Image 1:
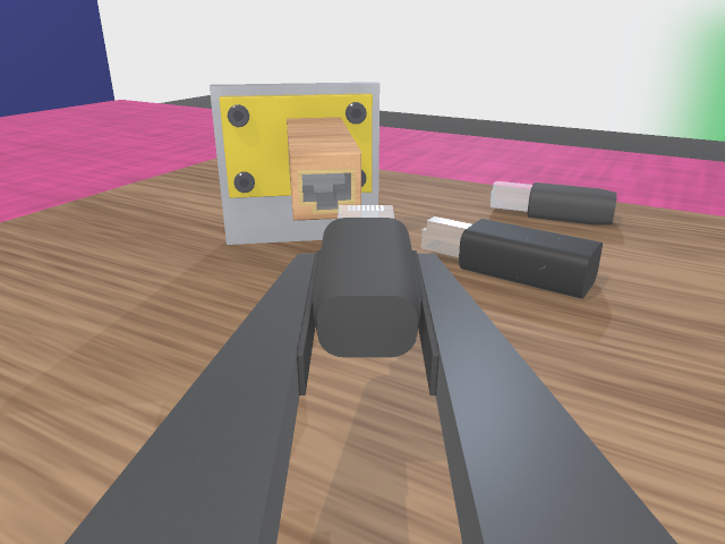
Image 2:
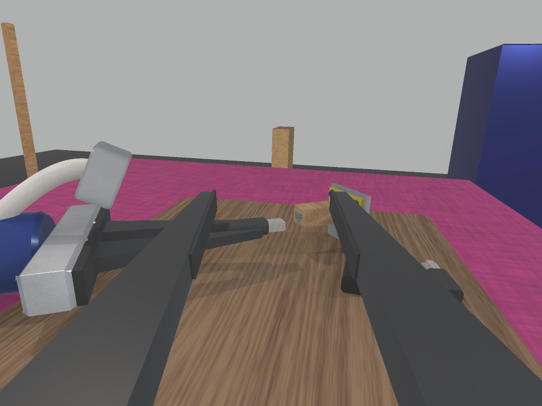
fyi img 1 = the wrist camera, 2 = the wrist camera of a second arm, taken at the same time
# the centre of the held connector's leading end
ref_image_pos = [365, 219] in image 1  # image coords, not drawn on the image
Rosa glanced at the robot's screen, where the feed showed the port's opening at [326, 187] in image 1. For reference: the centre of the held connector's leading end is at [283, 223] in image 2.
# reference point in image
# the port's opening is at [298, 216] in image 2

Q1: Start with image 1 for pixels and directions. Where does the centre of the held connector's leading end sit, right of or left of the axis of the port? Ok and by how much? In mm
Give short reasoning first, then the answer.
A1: Tip at [365, 219], port at [326, 187]
Gap along the axis ≈ 18.6 mm
Pushed straight in, it lands at [355, 194]
Its miss has a component of 24.3 px right
Scale that way ≈ 4.04 px/mm
Offset = 24.3 / 4.04 = 6.0 mm
Final answer: Right, 6.0 mm
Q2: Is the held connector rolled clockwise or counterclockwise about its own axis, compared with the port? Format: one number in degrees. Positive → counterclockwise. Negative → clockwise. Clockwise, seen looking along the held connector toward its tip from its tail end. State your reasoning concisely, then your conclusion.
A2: Across its tip, its midline runs from [339, 219] to [392, 219]
Matched to the port, that would run from [339, 219] to [392, 219]
So it's rolled about 0°
Final answer: 0
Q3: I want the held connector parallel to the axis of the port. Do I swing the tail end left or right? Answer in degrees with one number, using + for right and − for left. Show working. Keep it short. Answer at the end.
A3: Tip at [365, 219]
30 mm back along its center line: [366, 279]
If it were straight, that would be at [390, 276]
The difference has a component of 23.0 px left
At about 5.82 px/mm, that's 23.0 / 5.82 = 4.0 mm
Its tail end leans asin(4.0 / 30) = 8° that way, so its tip points right
Final answer: 8
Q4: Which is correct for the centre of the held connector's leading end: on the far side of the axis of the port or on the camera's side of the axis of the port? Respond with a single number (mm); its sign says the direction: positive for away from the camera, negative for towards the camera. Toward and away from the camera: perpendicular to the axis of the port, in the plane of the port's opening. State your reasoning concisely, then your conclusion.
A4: Image 1: tip at [365, 219], port at [326, 187]
Image 2: tip at [283, 223], port at [298, 216]
Let g be the gap along the axis, d the offset away from image 1's camera, and s the offset to the right in image 1
s ≈ 6.0 mm
In image 1 it looks 8.9 mm out along the axis: 0.29 g + 0.96 d - 0.07 s = 8.9
In image 2 it looks 13.5 mm out along the axis: 0.87 g + 0.03 d - 0.49 s = 13.5
Solving: g = 18.8 mm, d = 4.0 mm
Final answer: 4.0
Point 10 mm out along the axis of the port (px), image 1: [330, 199]
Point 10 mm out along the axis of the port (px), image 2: [288, 217]
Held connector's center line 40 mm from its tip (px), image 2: [236, 228]
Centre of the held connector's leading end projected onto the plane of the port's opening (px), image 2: [302, 221]
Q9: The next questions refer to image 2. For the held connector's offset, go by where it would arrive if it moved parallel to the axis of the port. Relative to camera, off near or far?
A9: Near
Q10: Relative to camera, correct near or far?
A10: Far
